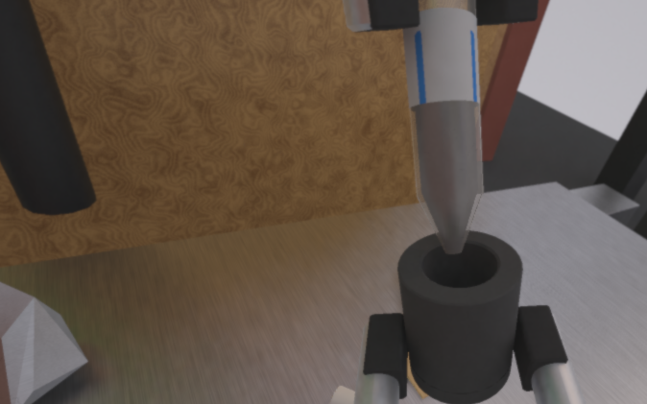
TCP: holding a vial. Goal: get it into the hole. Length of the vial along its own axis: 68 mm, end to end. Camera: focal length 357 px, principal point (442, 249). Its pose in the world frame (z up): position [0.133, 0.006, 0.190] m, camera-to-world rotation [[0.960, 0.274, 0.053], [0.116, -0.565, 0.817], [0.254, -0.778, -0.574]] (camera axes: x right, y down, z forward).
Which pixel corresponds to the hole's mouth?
(459, 261)
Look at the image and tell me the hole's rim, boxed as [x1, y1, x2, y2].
[421, 240, 497, 286]
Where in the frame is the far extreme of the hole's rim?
(459, 240)
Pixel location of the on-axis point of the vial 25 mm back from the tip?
(446, 146)
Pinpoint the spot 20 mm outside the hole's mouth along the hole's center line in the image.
(459, 186)
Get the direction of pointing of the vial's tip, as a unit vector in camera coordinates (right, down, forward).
[0.07, 0.97, 0.23]
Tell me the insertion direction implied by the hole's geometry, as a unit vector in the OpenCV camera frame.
[0.03, 0.82, 0.57]
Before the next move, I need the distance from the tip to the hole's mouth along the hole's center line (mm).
2.2
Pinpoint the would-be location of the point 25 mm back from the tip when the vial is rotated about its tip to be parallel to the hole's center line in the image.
(451, 152)
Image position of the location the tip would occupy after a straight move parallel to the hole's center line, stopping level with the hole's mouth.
(453, 259)
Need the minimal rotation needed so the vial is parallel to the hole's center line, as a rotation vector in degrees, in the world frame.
[20, 5, 6]
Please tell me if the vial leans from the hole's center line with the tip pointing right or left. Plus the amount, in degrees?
3 degrees right
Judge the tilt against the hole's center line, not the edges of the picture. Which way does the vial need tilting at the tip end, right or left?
Left
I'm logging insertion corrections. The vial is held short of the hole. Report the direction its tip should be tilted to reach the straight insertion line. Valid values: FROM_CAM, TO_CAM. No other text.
FROM_CAM
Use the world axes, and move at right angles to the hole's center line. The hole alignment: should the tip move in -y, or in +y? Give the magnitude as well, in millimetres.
0.8 mm -y
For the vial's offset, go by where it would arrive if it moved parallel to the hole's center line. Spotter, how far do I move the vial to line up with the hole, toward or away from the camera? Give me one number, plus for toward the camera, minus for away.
+0.9 mm
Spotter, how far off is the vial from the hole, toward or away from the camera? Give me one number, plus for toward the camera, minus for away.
-0.9 mm
